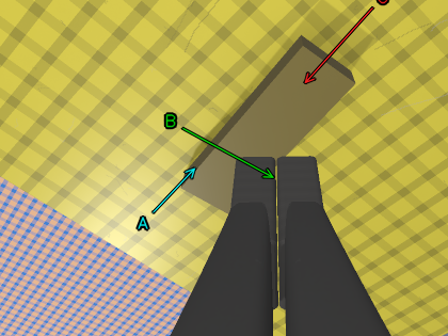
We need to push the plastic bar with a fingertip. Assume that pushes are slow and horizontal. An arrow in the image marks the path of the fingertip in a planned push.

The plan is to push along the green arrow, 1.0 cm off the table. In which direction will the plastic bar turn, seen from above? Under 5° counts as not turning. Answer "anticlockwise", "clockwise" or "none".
anticlockwise
